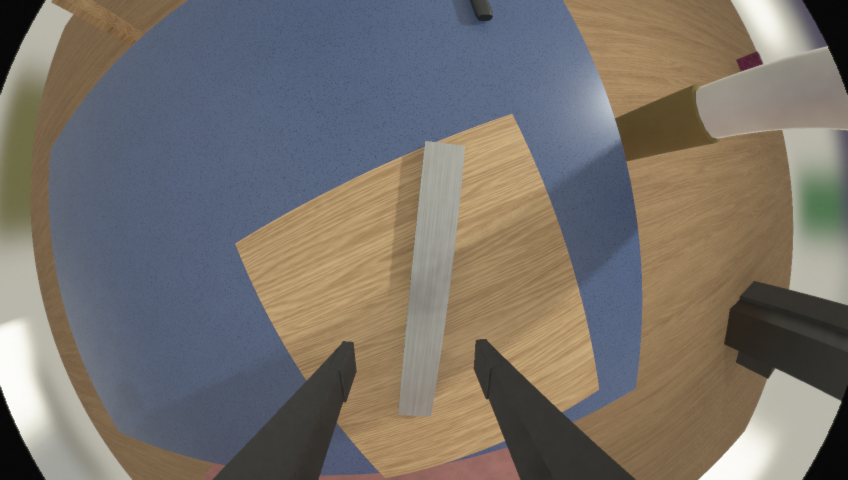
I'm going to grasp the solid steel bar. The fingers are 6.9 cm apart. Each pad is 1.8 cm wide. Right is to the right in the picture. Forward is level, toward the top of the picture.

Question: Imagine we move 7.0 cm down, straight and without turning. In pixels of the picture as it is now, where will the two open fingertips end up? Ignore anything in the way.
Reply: [371, 315] and [456, 314]

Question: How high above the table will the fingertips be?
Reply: 1.9 cm

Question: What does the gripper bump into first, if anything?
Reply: Nothing

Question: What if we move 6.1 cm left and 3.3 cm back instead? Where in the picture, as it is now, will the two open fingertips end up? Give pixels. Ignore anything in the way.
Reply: [273, 390] and [373, 400]

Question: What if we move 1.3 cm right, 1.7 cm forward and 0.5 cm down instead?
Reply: [376, 328] and [495, 324]

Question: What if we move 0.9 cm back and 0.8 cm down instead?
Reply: [359, 362] and [470, 360]

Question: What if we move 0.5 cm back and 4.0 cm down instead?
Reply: [366, 336] and [462, 334]

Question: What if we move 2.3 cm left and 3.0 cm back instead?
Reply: [325, 394] and [434, 397]

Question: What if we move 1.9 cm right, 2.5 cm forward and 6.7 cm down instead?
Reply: [393, 286] and [481, 284]

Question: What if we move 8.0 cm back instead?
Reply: [367, 448] and [465, 446]

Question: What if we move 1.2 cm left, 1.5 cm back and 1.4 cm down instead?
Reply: [343, 365] and [449, 366]
